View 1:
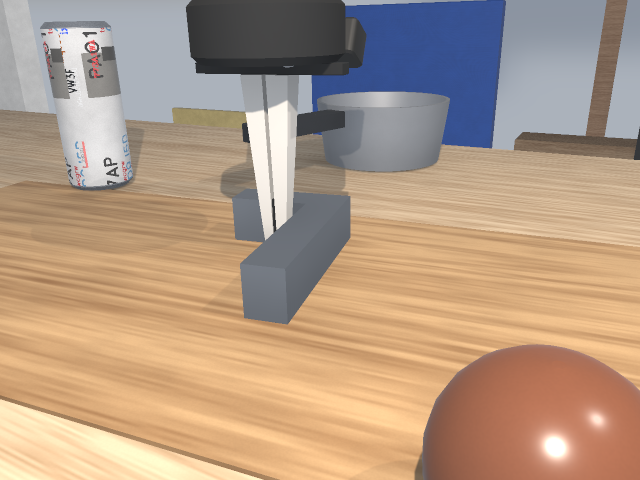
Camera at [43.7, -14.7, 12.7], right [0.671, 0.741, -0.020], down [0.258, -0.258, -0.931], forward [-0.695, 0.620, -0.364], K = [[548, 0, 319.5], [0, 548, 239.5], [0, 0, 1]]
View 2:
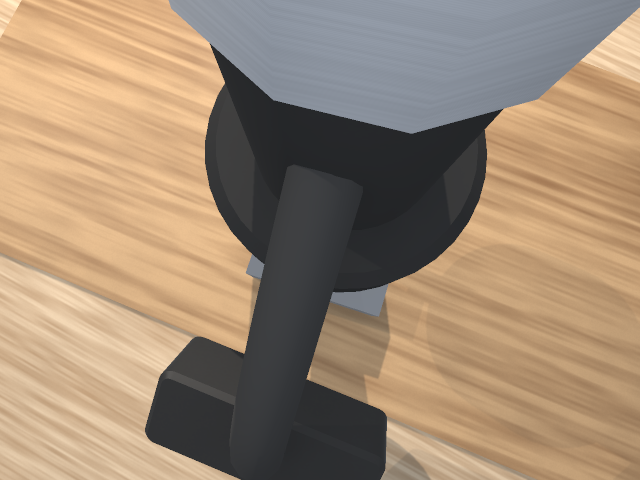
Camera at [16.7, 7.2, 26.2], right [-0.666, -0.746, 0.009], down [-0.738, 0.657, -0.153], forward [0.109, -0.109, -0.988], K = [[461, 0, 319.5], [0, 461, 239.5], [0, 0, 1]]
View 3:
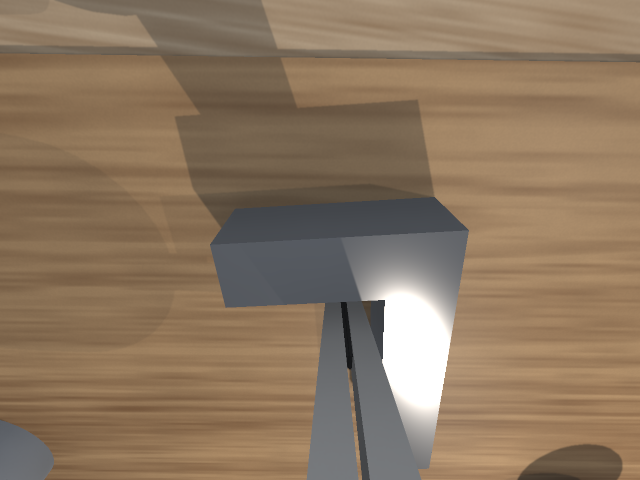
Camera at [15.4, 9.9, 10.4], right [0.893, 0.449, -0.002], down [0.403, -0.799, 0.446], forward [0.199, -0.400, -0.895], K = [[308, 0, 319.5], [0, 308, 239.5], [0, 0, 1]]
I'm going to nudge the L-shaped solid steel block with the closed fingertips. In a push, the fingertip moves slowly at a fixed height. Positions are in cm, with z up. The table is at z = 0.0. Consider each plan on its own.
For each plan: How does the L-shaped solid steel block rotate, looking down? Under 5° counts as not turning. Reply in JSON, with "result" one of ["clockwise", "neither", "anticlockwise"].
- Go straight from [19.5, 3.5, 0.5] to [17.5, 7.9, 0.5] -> {"result": "clockwise"}
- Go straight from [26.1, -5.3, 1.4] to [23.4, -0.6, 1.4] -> {"result": "neither"}
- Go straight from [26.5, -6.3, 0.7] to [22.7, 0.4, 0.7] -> {"result": "neither"}
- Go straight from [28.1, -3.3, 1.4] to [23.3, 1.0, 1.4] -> {"result": "neither"}
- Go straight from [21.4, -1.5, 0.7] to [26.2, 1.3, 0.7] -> {"result": "anticlockwise"}
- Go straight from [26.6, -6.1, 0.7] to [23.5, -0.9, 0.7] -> {"result": "neither"}
